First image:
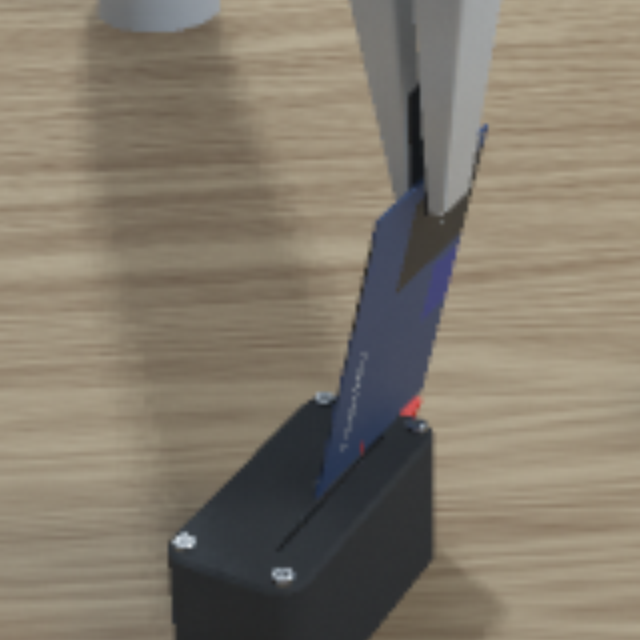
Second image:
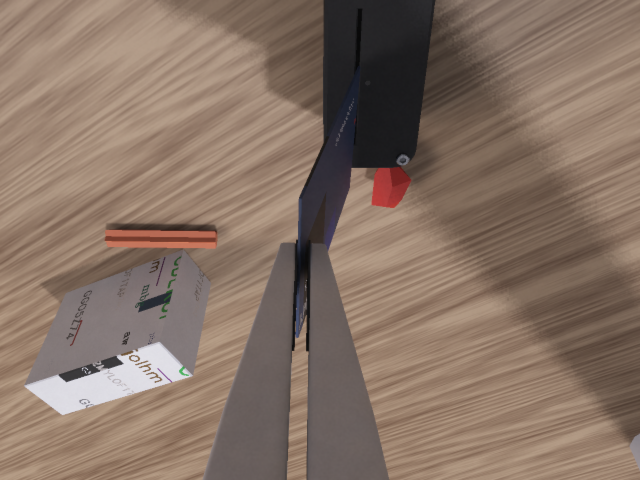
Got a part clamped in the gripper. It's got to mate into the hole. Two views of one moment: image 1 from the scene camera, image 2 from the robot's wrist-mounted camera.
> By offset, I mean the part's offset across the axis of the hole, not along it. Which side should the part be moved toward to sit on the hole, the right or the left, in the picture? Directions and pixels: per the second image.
right
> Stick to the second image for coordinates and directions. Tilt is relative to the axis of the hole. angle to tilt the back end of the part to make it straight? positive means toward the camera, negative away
-3.2°
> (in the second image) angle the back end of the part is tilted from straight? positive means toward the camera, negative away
+3.2°
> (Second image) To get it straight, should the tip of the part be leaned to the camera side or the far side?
Lean it 3.2° to the camera side.
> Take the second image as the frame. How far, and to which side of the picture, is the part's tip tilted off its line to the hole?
13.1° to the right
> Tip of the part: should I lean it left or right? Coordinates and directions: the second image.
Left.
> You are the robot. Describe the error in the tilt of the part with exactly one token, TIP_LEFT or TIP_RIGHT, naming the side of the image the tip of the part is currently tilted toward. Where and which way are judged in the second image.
TIP_RIGHT
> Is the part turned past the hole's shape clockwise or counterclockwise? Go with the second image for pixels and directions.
clockwise
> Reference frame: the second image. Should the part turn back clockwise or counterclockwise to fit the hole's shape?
counterclockwise
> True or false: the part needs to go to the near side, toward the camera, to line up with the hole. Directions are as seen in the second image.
True
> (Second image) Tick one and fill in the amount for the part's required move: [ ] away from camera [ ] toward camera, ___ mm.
Toward camera, 20 mm
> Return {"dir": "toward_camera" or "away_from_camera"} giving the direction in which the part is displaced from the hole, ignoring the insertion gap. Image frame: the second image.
{"dir": "away_from_camera"}
